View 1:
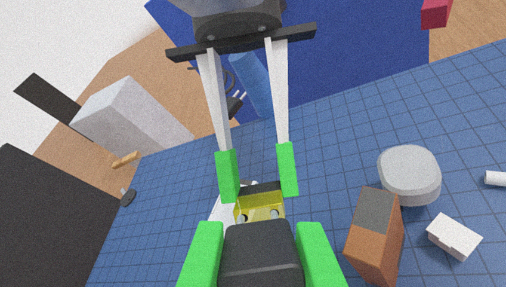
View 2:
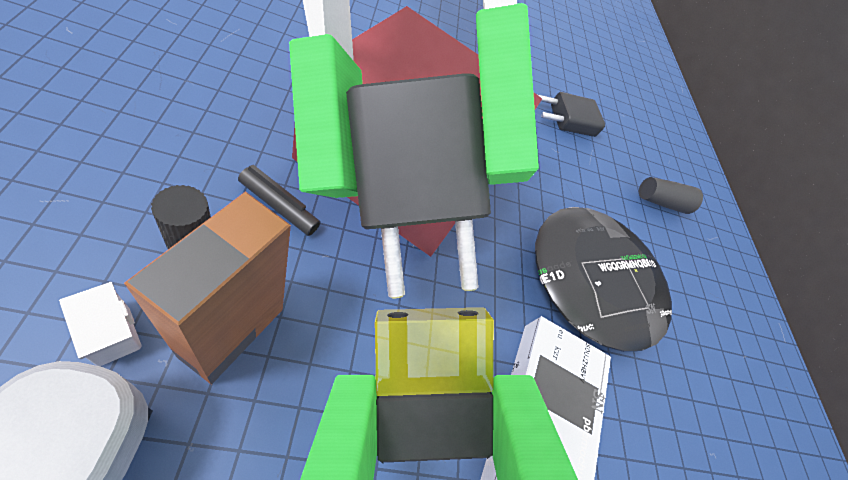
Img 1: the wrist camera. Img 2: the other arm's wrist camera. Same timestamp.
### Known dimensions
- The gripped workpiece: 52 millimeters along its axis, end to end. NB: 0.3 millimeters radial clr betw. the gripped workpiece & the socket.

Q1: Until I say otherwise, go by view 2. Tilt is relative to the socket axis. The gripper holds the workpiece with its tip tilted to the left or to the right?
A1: The tip is tilted to the right.

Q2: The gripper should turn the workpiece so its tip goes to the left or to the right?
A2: So the tip goes to the left.

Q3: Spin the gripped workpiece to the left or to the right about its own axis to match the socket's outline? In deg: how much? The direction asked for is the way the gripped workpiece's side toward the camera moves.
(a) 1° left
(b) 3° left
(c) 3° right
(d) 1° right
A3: c

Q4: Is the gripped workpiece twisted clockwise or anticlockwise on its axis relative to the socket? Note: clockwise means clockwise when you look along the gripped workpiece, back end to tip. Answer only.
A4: clockwise

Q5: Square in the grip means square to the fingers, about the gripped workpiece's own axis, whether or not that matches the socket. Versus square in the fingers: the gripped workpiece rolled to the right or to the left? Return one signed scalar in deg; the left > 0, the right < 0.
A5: -9

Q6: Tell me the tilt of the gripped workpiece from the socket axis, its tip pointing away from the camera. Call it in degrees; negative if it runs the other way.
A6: 0

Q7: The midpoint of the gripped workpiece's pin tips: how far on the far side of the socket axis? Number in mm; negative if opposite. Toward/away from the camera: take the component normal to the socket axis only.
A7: -4.1

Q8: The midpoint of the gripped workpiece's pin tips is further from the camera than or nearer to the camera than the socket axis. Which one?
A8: nearer
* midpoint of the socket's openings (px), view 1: (258, 215)
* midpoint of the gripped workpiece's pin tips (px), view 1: (257, 215)
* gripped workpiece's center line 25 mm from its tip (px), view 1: (258, 241)
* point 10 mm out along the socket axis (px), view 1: (258, 225)
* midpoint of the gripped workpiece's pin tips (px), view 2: (433, 293)
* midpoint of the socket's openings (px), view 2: (433, 314)
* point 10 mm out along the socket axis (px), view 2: (432, 277)
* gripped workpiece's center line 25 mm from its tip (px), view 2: (423, 196)
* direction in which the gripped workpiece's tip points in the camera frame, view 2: [0.10, 0.99, 0.08]
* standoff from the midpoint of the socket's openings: 6.7 mm
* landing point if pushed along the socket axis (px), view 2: (433, 318)
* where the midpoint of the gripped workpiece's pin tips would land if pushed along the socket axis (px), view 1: (257, 209)

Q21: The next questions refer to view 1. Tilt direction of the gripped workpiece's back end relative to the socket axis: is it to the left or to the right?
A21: right
